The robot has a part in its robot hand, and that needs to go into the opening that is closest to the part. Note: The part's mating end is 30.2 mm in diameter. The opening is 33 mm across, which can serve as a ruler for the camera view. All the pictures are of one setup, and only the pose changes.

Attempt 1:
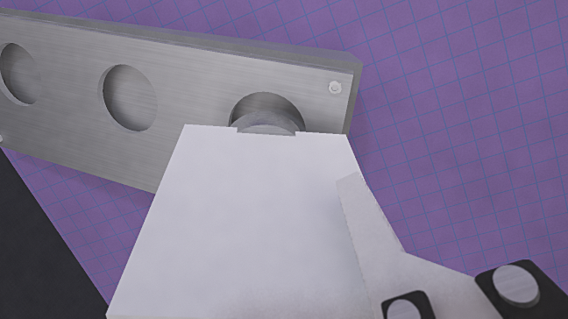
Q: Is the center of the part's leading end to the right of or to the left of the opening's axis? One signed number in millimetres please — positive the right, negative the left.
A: 1
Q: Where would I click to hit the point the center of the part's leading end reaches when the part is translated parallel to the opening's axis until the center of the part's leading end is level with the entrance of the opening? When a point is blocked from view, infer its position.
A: (268, 136)
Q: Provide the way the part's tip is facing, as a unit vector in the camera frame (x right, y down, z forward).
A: [-0.01, -0.48, 0.88]
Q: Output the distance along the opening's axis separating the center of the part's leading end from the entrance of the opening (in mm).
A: 7

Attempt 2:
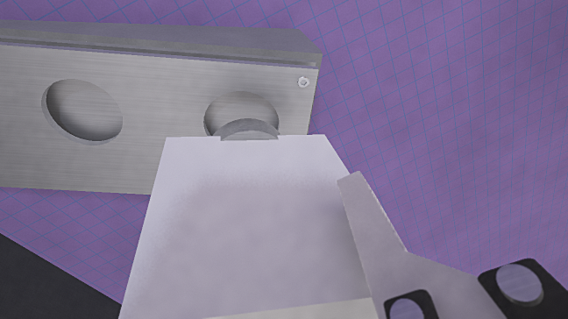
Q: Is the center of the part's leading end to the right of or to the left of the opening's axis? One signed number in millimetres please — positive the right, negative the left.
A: 3
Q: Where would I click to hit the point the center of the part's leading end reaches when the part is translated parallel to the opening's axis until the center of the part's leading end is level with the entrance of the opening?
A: (247, 126)
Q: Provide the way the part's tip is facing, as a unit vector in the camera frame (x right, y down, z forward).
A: [-0.16, -0.41, 0.90]
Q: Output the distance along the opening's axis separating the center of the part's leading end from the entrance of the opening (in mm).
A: 17

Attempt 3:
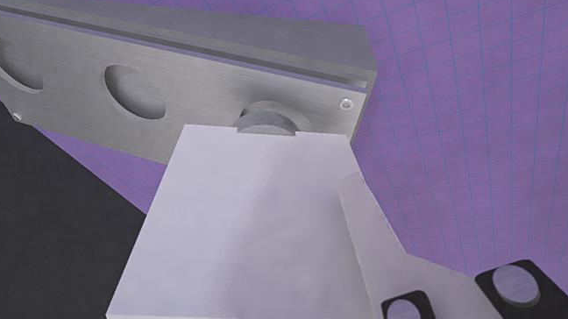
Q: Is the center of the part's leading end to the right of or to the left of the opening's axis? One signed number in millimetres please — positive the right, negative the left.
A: -3
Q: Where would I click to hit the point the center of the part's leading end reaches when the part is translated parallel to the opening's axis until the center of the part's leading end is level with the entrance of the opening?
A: (270, 126)
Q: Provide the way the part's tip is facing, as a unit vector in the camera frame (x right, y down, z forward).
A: [-0.01, -0.48, 0.88]
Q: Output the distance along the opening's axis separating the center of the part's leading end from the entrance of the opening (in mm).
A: 10

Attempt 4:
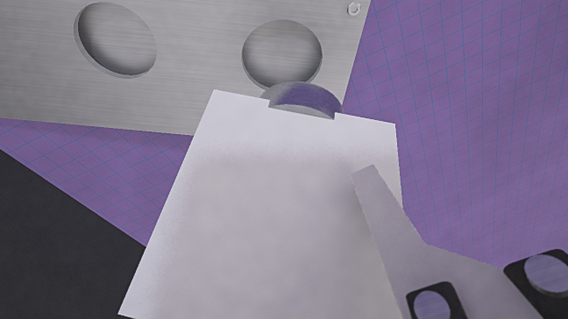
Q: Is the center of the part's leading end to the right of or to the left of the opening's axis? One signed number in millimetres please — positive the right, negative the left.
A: 6
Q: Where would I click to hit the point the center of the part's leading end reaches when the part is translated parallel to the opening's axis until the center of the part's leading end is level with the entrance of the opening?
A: (296, 74)
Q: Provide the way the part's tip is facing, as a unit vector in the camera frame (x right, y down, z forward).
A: [0.20, -0.75, 0.63]
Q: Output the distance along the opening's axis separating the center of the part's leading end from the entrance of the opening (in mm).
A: 25

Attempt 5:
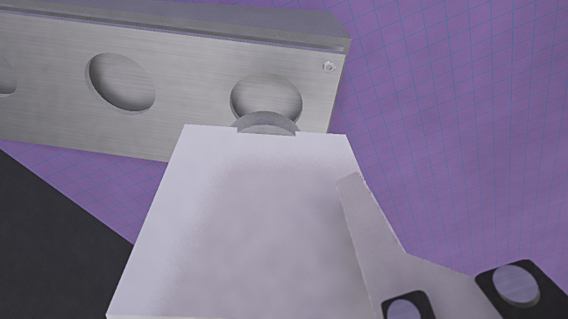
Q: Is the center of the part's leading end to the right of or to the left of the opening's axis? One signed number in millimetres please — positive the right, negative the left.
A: 2
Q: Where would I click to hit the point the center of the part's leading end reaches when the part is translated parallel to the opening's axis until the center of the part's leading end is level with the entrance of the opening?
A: (269, 108)
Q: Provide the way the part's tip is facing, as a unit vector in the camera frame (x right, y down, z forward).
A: [-0.01, -0.48, 0.88]
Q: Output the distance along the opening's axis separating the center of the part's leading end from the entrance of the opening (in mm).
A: 24

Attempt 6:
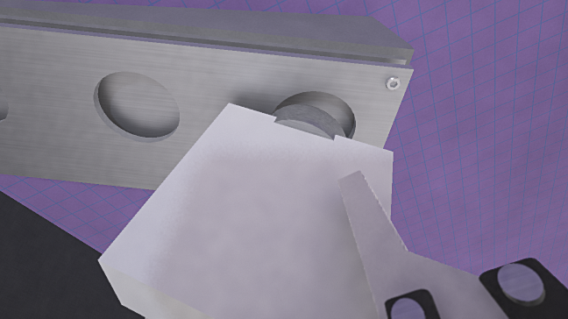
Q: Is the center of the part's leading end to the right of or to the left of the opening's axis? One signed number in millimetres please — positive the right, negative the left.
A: -2
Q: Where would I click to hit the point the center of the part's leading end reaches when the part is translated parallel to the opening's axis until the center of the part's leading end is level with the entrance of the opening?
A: (305, 128)
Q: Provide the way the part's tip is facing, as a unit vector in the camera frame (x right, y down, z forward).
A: [0.35, -0.53, 0.77]
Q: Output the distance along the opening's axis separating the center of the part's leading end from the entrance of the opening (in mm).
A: 5

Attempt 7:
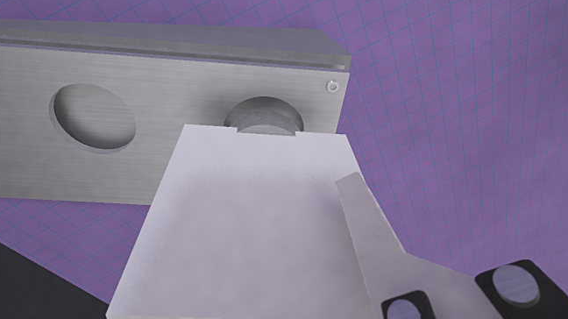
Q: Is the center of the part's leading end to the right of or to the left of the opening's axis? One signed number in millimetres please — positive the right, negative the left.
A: 0
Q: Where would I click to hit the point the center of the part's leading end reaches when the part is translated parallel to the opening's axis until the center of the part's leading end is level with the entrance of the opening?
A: (263, 132)
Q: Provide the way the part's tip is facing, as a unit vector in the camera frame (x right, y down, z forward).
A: [-0.01, -0.48, 0.88]
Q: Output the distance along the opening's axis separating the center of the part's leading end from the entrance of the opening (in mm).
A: 7

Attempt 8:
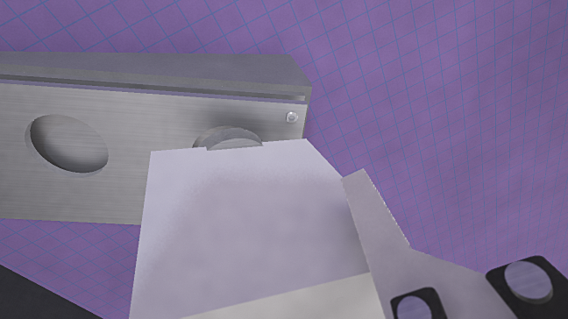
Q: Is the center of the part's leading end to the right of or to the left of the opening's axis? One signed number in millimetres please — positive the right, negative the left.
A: 0
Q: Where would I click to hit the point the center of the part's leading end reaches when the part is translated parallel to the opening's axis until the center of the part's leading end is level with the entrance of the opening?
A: (232, 146)
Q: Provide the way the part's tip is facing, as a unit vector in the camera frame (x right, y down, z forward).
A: [-0.29, -0.31, 0.91]
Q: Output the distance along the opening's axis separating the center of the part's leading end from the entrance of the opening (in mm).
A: 10
